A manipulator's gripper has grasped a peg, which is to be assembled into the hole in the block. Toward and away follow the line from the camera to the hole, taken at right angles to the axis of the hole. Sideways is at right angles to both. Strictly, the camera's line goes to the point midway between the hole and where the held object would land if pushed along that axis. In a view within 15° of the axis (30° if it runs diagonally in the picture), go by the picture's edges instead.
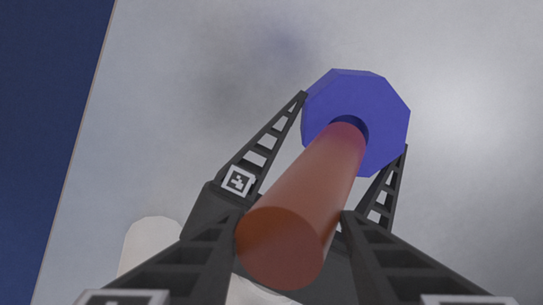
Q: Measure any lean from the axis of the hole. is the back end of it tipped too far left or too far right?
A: left
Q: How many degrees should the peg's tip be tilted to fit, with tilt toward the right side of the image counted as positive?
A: -14.5°
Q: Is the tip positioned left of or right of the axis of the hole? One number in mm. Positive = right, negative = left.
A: -5.2
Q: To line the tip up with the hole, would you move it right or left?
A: Right
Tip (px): [340, 145]
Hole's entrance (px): [346, 136]
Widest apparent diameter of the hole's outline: 46 px
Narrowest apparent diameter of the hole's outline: 43 px
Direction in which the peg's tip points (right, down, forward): [0.33, -0.28, 0.90]
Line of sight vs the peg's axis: 18.0°
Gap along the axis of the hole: 20.0 mm
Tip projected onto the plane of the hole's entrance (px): [336, 137]
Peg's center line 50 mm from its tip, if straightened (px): [355, 175]
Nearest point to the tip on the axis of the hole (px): [351, 145]
